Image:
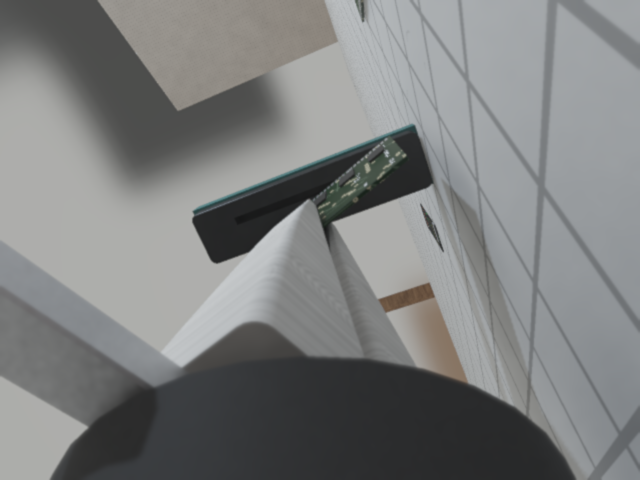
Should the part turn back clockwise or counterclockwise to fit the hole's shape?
clockwise
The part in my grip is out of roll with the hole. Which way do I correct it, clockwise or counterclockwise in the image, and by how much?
Clockwise, by 19°.
